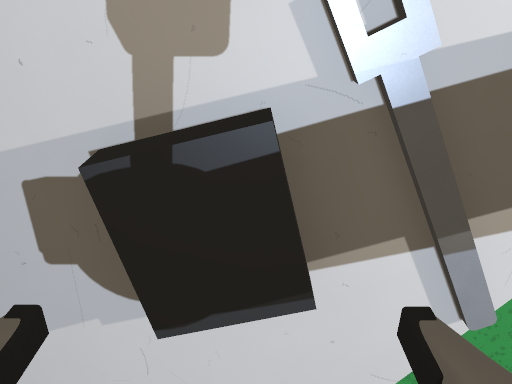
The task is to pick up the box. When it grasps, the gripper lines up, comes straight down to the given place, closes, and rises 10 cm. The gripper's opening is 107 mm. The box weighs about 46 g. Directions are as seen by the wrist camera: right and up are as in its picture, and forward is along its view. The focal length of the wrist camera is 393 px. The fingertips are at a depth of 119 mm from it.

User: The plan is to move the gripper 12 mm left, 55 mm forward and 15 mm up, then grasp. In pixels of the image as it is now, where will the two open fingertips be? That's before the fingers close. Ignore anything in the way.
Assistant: [83, 246] and [325, 247]

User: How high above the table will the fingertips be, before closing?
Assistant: 26 mm

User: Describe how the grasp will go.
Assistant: The fingers miss it, and close on air.

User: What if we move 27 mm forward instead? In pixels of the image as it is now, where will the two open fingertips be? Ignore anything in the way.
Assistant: [85, 295] and [372, 297]

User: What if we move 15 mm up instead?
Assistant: [46, 270] and [398, 272]

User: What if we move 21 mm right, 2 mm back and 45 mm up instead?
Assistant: [112, 169] and [471, 170]

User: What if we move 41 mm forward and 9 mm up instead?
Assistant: [100, 264] and [362, 266]

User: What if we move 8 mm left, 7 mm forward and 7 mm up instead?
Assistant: [33, 291] and [366, 293]

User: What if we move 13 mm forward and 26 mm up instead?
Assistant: [67, 229] and [384, 231]

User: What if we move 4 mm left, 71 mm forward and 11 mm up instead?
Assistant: [116, 250] and [337, 251]
